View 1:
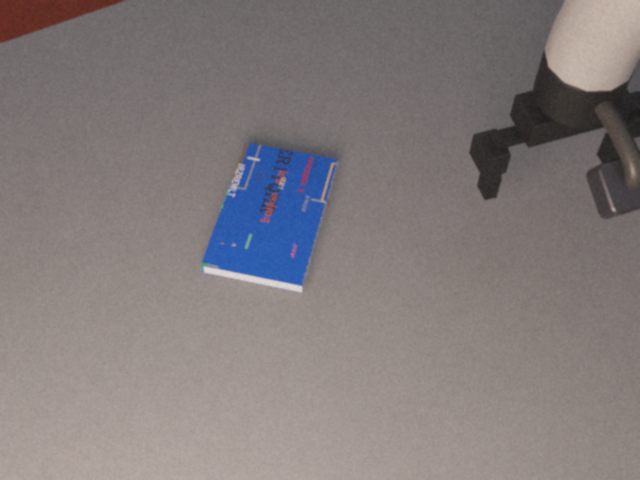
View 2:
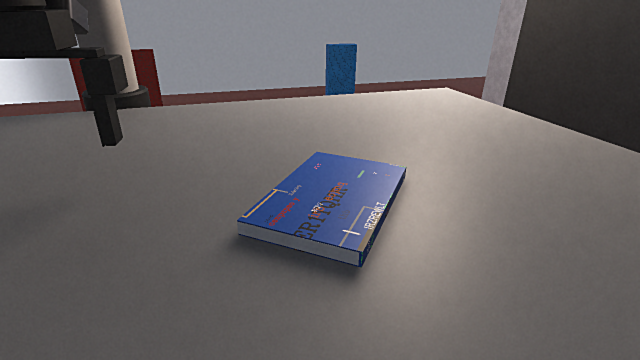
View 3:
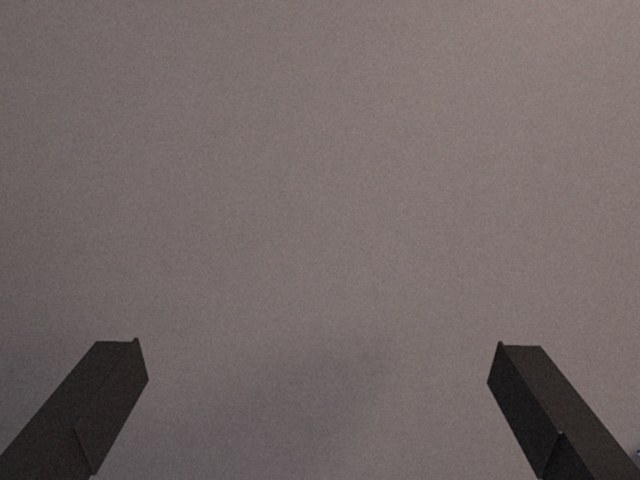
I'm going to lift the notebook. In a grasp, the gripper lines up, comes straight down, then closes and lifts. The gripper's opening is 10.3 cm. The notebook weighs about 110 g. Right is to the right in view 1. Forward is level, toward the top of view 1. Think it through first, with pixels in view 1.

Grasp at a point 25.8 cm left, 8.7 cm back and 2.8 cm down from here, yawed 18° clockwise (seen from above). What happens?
Open fingertips: (186, 280) and (308, 279)
Their height above the table: 0.9 cm
Way in: clear.
The fingers overlap it by 0.3 cm from their tips.
They meet a corner or a slope.
That's too steep for friction to hold.
Answer: It slips out as the fingers close.
